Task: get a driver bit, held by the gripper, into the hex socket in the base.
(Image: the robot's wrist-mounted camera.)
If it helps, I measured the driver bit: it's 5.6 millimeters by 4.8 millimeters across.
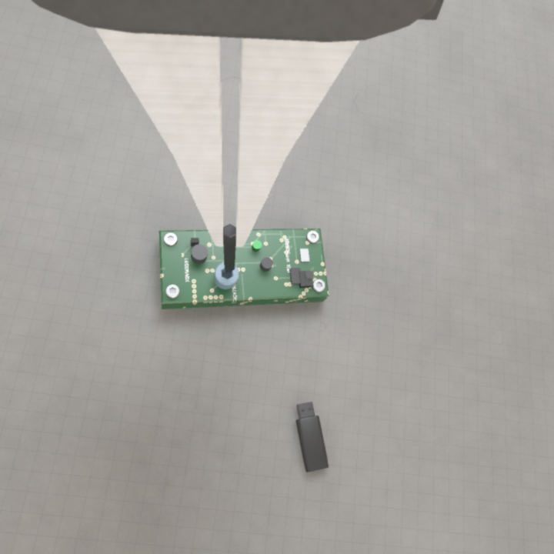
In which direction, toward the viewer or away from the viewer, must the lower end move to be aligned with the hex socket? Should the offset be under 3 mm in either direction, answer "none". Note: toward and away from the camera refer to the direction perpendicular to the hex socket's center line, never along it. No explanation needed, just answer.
none

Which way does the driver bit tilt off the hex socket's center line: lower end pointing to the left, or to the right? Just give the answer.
right

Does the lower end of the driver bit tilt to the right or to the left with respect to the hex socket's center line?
right

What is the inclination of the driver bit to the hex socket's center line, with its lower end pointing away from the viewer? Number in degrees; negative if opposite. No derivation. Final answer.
5

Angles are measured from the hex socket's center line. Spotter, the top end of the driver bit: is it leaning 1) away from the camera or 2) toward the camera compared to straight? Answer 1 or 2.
2
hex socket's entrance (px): (227, 273)
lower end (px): (229, 266)
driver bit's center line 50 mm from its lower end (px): (229, 231)
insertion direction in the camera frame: [-0.20, 0.29, 0.94]
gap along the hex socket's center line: 9.5 mm
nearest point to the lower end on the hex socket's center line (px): (229, 267)
